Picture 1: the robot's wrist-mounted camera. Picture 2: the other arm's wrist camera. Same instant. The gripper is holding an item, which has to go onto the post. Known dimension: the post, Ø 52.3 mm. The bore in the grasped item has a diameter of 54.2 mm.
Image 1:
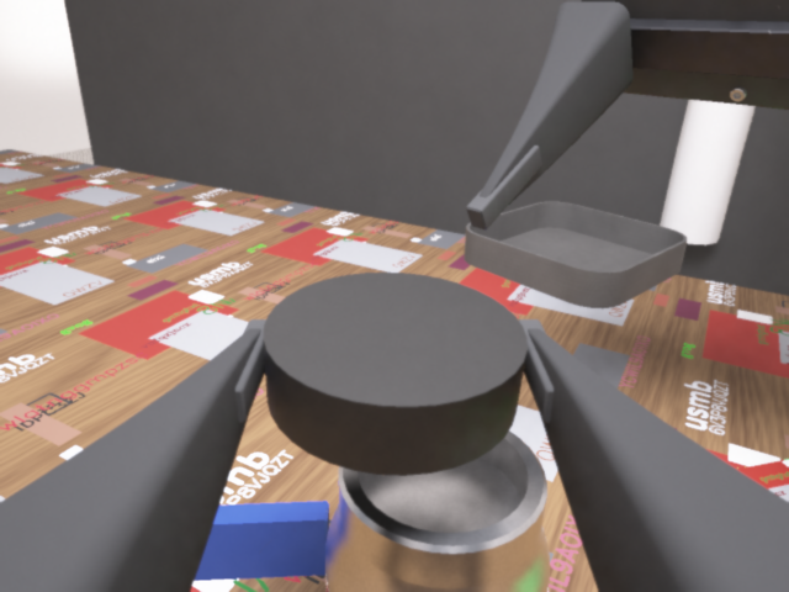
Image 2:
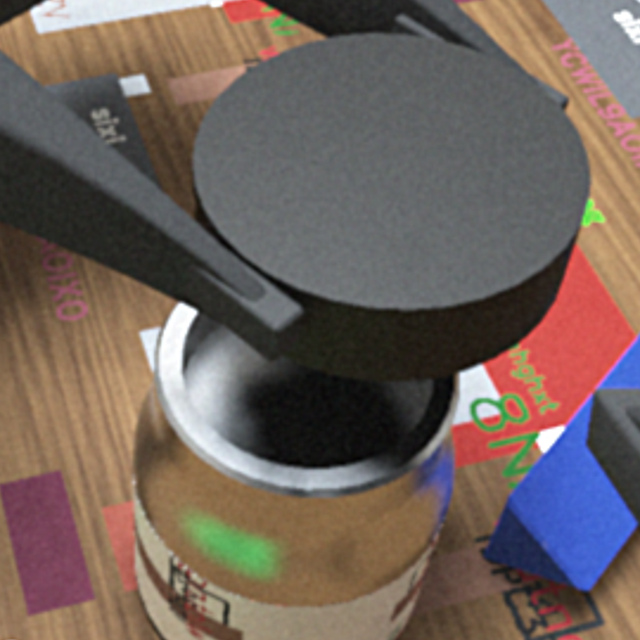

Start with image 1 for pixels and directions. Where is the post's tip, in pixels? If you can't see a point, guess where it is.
(442, 467)
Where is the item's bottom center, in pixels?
(392, 388)
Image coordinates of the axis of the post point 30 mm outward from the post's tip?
(449, 364)
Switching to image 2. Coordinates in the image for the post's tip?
(306, 361)
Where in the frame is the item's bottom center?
(378, 235)
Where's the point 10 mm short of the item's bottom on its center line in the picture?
(384, 190)
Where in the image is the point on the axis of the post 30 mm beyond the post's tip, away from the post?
(325, 243)
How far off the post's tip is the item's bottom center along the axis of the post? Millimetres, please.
22.6 mm
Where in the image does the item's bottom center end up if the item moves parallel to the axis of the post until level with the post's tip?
(360, 323)
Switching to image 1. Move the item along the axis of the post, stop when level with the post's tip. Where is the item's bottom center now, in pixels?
(390, 463)
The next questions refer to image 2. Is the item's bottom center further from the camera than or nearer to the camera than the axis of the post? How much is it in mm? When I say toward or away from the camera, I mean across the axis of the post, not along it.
10.4 mm further
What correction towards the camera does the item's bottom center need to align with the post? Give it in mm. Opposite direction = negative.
10.4
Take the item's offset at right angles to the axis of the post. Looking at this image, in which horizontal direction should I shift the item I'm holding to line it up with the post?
To the left.
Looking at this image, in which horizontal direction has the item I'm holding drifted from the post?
To the right.
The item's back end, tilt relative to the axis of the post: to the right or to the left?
left
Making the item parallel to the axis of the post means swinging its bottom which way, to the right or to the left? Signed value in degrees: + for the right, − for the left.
-2.6
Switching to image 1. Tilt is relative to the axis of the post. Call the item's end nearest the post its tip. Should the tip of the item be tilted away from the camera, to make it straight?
No
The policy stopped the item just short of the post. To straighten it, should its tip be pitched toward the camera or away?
Its tip should be pitched toward the camera.
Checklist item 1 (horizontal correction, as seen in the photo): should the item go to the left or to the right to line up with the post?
Right
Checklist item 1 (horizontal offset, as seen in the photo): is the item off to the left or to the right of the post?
Left
